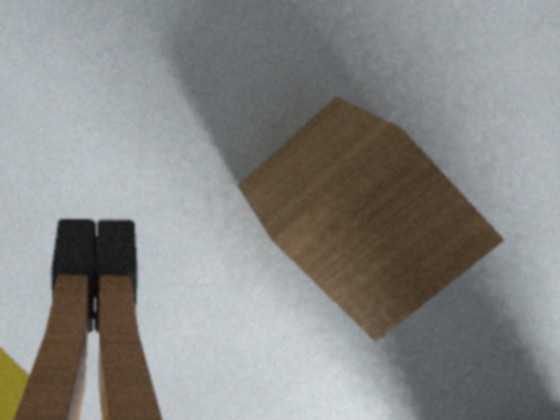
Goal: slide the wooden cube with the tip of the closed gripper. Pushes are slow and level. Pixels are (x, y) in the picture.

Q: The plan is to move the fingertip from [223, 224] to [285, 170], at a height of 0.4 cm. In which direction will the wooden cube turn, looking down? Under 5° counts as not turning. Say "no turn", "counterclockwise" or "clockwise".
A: clockwise
